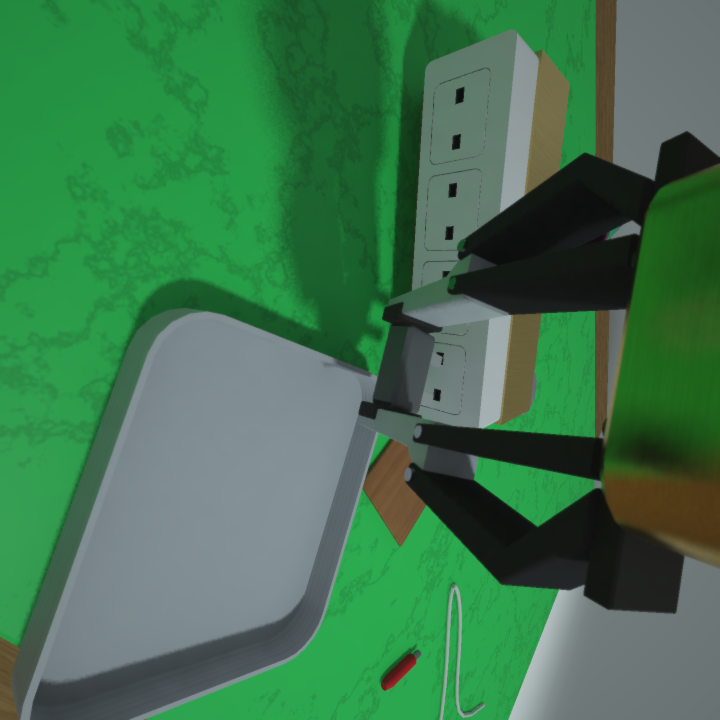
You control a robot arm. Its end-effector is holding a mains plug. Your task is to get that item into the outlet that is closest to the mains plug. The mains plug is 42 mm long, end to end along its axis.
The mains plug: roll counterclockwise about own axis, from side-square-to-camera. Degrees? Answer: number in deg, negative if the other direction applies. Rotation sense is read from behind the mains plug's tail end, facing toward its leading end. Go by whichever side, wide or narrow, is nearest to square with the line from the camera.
+12
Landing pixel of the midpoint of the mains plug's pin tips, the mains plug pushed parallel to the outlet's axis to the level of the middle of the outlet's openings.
[444, 378]
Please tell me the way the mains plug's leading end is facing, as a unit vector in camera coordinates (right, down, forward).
[0.64, 0.25, 0.73]
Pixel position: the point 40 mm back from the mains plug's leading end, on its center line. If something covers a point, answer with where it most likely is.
[392, 363]
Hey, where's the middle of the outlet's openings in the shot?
[438, 376]
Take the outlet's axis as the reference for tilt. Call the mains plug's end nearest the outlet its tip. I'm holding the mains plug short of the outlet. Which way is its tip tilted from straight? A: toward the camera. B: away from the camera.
B
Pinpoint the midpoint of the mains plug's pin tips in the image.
[434, 381]
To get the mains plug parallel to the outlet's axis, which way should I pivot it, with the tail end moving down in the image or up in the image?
Down
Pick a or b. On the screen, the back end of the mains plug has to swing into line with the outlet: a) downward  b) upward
a
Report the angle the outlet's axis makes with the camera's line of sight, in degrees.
34°
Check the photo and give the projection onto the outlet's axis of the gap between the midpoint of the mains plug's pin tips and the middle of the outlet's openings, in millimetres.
11.0 mm
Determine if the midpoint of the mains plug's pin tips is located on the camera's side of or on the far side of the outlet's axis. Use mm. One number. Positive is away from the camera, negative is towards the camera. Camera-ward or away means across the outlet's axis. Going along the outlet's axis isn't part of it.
-3.8
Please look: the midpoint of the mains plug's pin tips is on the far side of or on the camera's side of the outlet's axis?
Camera's side
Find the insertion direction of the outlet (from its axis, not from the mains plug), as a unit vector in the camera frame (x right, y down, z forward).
[0.68, -0.11, 0.72]
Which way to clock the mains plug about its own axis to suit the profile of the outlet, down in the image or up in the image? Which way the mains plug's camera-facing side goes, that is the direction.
Down
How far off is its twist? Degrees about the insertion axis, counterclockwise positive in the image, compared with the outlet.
+3
